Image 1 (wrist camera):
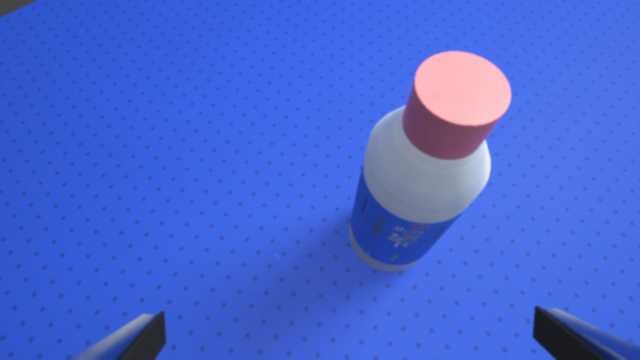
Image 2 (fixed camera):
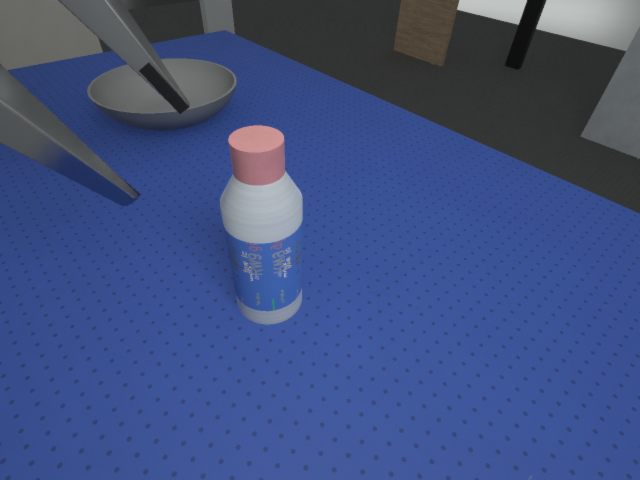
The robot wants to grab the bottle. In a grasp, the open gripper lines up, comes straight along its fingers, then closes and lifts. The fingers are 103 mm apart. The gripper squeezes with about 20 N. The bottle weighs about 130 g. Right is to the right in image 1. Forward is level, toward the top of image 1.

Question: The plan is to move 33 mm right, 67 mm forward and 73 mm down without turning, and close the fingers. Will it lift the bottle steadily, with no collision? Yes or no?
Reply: Yes
